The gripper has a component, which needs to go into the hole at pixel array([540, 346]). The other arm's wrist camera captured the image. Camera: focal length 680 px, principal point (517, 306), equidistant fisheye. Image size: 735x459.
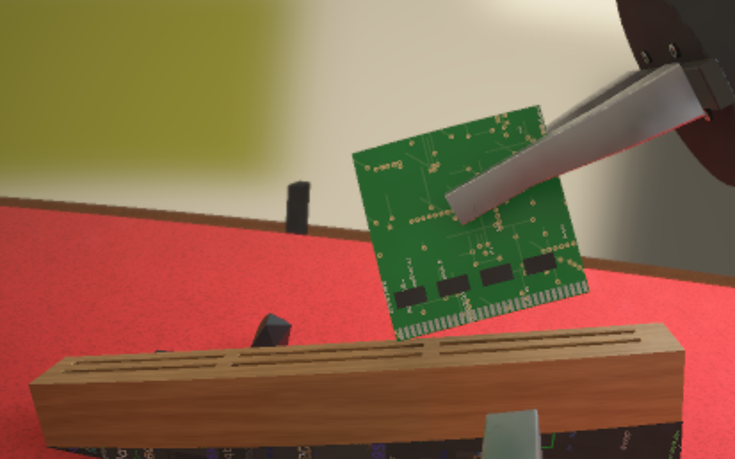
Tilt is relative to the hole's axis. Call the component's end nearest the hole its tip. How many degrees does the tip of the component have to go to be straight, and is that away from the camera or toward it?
17.6°, away from the camera
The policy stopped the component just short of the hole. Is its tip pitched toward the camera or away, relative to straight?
Its tip is pitched toward the camera.
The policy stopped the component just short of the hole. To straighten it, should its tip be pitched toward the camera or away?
Its tip should be pitched away from the camera.
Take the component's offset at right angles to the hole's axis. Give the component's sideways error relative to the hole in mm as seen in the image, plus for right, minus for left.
-14.6 mm
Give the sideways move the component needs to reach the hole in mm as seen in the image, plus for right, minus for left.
+14.6 mm
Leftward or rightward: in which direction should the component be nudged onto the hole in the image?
Rightward
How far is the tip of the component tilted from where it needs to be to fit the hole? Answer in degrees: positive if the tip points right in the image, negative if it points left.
+11.7°
